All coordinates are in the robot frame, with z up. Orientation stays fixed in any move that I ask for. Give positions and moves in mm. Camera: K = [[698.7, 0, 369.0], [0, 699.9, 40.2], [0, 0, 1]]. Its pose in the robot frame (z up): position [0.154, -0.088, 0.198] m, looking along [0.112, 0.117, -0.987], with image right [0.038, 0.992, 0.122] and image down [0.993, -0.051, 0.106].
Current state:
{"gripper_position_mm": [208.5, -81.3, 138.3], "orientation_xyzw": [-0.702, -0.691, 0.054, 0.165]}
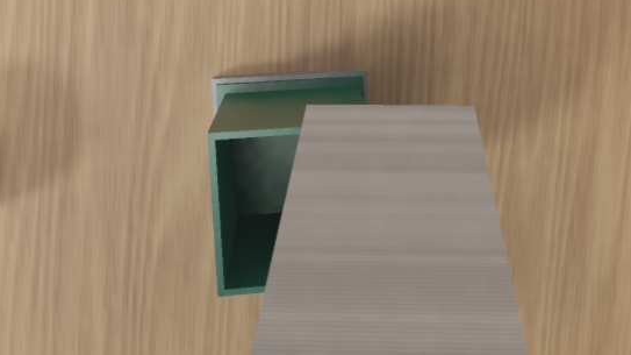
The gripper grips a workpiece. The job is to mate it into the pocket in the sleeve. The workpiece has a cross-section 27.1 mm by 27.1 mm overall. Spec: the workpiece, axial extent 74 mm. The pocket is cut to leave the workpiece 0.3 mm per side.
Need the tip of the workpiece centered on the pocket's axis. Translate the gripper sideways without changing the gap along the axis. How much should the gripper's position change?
[8.3, -16.0, 0.0]
